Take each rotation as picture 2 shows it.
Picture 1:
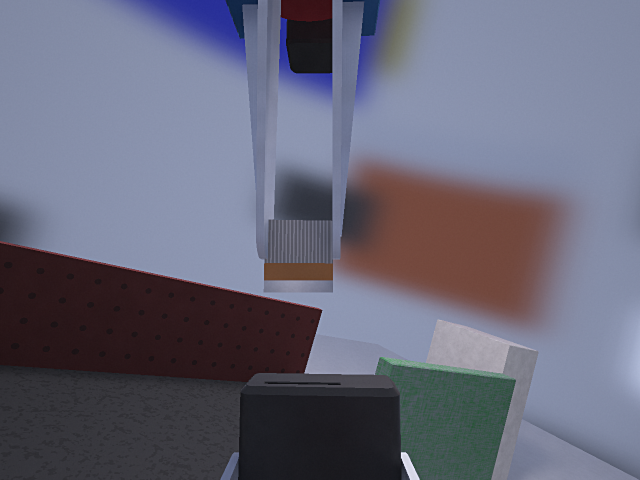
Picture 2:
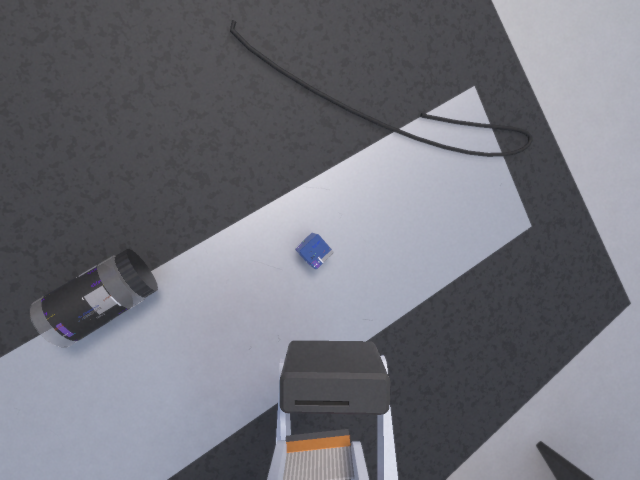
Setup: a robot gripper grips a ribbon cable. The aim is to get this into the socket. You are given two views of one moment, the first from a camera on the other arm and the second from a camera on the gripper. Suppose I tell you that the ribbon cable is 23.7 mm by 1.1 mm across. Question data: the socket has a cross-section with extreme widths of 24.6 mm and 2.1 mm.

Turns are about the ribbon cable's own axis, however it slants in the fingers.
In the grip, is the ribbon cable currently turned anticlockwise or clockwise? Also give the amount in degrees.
anticlockwise, 7 degrees
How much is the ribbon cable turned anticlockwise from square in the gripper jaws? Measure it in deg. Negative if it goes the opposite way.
7
